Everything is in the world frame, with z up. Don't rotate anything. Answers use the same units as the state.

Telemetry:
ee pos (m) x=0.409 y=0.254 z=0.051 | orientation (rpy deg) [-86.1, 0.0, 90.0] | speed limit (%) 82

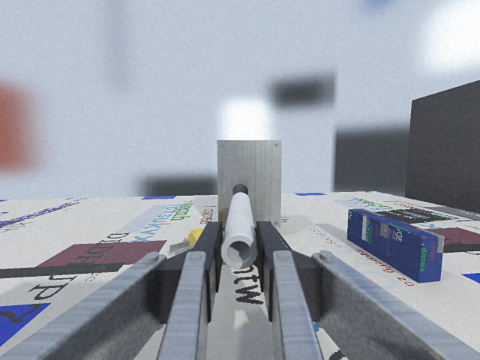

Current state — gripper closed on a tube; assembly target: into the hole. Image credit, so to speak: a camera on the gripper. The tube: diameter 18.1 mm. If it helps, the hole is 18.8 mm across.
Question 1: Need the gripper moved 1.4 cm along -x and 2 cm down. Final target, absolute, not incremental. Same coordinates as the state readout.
x=0.395 y=0.254 z=0.031
